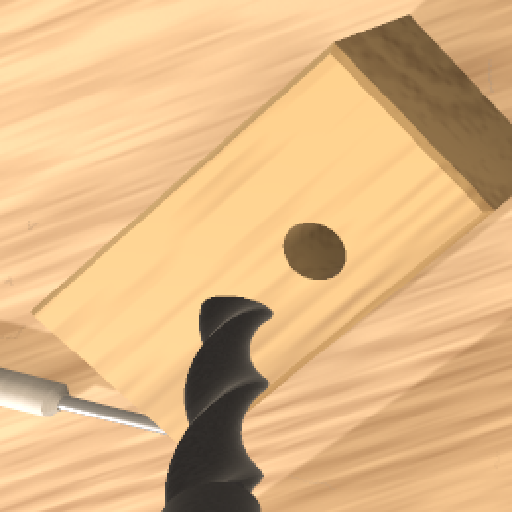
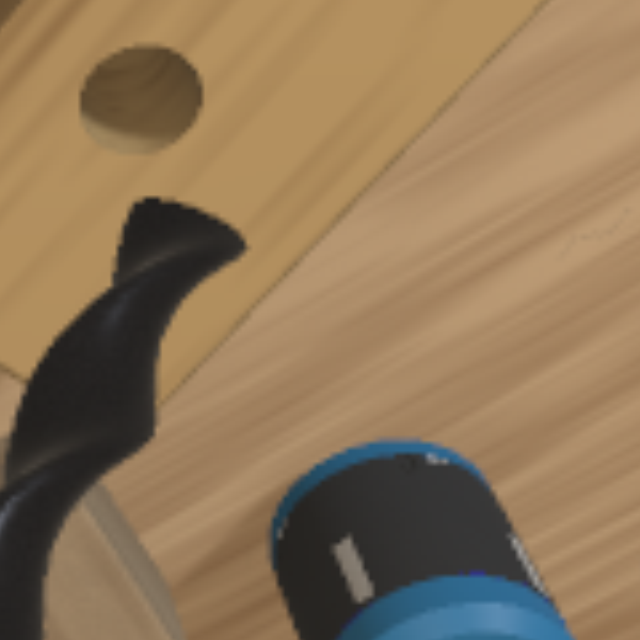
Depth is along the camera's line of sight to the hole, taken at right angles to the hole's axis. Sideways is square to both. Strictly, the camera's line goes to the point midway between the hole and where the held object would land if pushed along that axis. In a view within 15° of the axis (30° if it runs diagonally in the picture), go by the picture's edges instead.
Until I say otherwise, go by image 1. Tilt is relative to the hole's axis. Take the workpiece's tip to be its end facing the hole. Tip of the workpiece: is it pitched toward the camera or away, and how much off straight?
Away, 24°
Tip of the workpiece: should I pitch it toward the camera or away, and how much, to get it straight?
Toward, 24°
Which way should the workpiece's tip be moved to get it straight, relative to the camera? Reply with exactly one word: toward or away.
toward
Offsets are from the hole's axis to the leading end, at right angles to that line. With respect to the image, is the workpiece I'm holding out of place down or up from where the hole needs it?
down
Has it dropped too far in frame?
Yes
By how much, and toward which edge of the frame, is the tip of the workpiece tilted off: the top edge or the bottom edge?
17° toward the top edge
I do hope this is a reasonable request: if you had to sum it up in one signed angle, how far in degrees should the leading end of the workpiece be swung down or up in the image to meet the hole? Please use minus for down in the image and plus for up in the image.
-17°
